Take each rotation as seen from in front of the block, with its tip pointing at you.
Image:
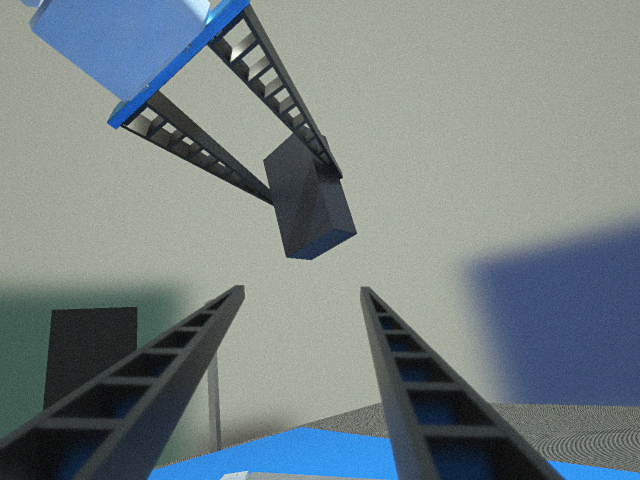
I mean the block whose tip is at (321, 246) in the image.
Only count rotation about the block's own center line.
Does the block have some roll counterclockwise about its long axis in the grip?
Yes
